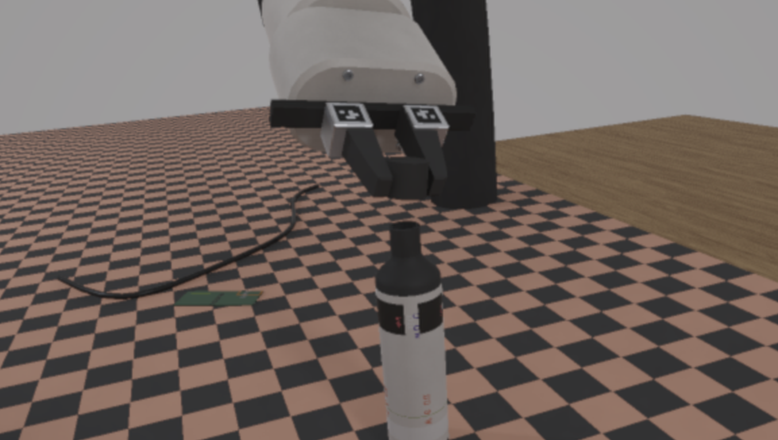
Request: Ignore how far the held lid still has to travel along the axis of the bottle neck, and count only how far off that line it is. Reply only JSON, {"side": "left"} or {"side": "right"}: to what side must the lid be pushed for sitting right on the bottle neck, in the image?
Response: {"side": "left"}
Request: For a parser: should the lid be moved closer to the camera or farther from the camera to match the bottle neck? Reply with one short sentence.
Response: It should be moved closer to the camera.
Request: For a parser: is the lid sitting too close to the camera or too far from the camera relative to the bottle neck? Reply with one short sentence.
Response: It is too far from the camera.
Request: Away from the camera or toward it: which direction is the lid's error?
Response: Away from the camera.
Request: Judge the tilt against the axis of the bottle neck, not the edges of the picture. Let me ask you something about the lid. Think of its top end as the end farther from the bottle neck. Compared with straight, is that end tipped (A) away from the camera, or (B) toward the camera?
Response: A
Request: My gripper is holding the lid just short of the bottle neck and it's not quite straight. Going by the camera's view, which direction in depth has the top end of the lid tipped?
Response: Away from the camera
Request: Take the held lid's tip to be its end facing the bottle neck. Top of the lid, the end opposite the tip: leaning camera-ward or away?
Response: Away
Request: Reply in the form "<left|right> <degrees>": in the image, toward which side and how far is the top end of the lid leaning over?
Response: right 7
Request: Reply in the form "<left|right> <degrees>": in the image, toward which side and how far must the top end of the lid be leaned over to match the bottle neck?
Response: left 7
